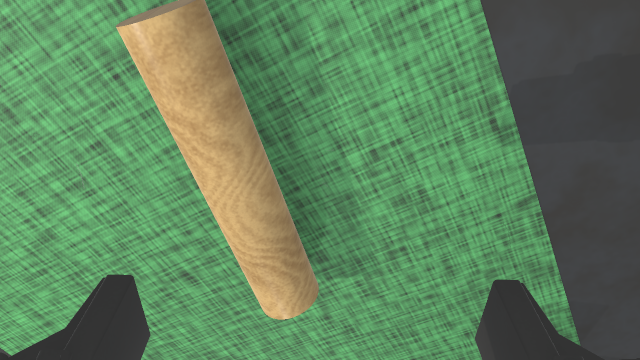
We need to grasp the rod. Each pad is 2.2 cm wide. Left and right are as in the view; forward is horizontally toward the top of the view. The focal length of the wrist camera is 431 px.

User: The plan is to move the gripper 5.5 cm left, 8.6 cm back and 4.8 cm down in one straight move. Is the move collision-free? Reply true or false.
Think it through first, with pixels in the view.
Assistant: Path of the gripper's tip: [313, 308] to [202, 352]
Height above the table: 9.4 cm to 4.6 cm
Nothing is in the way.
Answer: true

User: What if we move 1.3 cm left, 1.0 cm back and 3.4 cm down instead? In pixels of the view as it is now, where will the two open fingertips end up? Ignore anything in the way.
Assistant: [144, 250] and [409, 254]

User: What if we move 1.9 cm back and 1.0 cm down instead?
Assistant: [167, 321] and [460, 325]

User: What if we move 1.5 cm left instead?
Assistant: [87, 306] and [427, 310]

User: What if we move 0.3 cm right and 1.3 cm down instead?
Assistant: [166, 273] and [477, 277]

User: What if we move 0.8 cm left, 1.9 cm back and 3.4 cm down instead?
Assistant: [165, 269] and [421, 273]

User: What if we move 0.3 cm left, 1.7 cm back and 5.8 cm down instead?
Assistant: [194, 224] and [422, 227]

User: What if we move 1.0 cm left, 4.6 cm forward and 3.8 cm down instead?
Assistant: [119, 96] and [438, 102]
